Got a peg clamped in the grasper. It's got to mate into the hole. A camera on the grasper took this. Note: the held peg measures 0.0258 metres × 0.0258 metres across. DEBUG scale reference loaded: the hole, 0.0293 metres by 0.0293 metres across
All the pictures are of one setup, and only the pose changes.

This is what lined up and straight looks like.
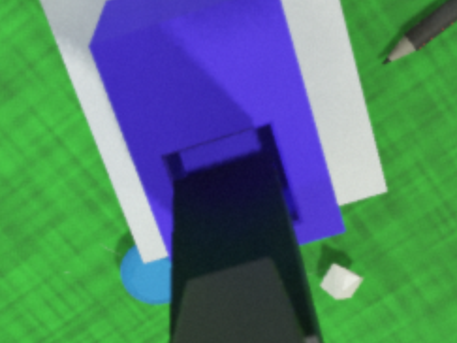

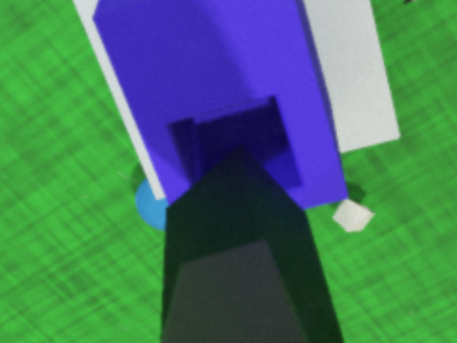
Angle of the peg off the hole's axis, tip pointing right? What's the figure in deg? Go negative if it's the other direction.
-3
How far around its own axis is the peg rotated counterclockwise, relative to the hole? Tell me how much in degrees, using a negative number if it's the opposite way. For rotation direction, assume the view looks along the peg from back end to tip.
+25
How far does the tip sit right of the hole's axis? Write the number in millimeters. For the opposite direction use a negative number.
-0.3
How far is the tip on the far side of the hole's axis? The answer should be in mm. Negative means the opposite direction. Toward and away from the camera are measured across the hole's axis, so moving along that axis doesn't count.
+3.9
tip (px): [236, 210]
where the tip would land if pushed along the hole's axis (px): [236, 169]
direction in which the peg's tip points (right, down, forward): [-0.01, -0.43, 0.90]

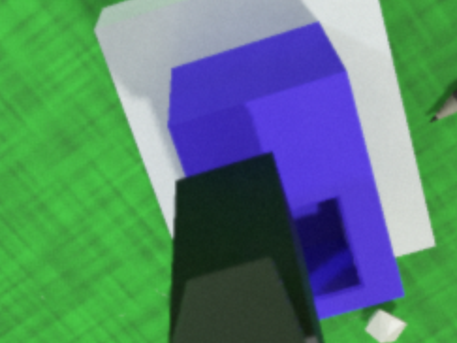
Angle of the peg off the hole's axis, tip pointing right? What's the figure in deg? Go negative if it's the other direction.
0
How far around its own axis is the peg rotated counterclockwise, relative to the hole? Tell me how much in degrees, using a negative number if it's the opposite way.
0
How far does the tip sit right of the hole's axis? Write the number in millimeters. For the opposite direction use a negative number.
-14.0
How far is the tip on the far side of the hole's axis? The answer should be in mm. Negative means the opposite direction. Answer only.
-26.0
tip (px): [238, 209]
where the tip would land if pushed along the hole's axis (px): [235, 184]
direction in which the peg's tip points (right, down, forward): [-0.01, -0.44, 0.90]

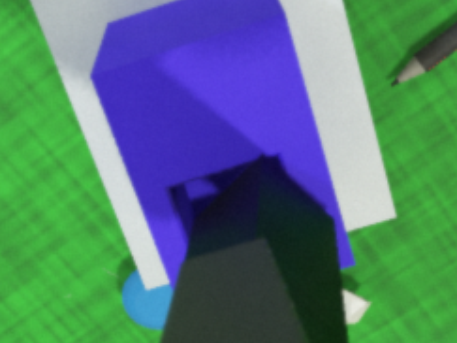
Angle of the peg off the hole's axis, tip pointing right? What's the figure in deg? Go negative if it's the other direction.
+6
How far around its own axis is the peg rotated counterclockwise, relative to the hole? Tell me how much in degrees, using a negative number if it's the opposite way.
+30
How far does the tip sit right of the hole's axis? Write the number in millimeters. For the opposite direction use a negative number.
+6.3
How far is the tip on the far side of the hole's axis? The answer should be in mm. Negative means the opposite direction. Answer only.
-0.9
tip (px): [263, 219]
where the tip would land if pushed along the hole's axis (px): [262, 215]
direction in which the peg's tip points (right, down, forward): [0.09, -0.40, 0.91]

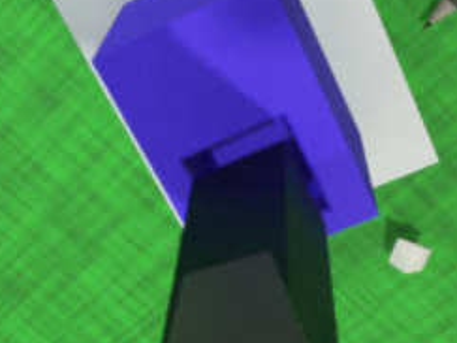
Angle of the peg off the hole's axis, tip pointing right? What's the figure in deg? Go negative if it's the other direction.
0
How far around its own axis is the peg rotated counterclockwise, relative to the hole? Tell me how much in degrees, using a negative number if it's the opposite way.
0
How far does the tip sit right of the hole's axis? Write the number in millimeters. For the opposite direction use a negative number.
+0.8
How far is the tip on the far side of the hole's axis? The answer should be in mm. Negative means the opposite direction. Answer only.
-0.4
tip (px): [259, 201]
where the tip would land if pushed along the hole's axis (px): [259, 184]
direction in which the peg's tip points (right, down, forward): [0.08, -0.47, 0.88]

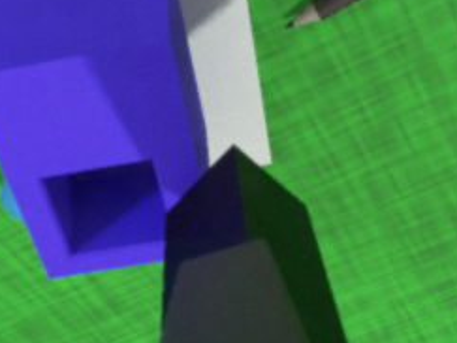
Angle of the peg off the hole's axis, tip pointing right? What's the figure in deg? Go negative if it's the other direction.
+2
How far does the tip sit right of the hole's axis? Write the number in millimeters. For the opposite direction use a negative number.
+33.1
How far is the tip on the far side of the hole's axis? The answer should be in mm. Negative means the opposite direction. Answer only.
-6.7
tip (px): [236, 209]
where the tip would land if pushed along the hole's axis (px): [233, 187]
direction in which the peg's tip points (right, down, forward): [-0.01, -0.43, 0.90]

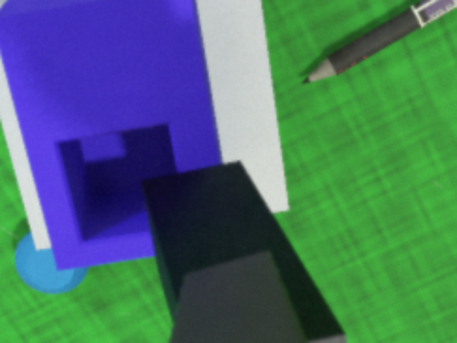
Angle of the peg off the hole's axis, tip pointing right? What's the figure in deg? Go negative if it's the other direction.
-9
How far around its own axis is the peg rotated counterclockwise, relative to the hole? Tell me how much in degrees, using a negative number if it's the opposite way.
-1
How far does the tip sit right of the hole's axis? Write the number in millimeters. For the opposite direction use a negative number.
+19.8
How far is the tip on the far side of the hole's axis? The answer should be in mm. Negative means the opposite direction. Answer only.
+2.5
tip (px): [198, 216]
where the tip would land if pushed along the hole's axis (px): [197, 199]
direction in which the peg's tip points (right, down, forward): [-0.16, -0.41, 0.90]

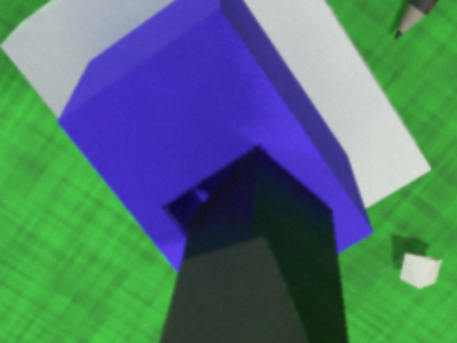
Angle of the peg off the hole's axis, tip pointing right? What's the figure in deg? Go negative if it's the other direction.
+3
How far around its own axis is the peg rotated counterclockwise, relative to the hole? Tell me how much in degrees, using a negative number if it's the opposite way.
+14
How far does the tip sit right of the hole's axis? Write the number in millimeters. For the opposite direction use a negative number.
+4.5
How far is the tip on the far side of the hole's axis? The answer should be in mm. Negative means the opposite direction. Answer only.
-2.7
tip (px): [261, 212]
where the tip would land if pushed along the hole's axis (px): [261, 210]
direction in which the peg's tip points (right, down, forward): [0.08, -0.43, 0.90]
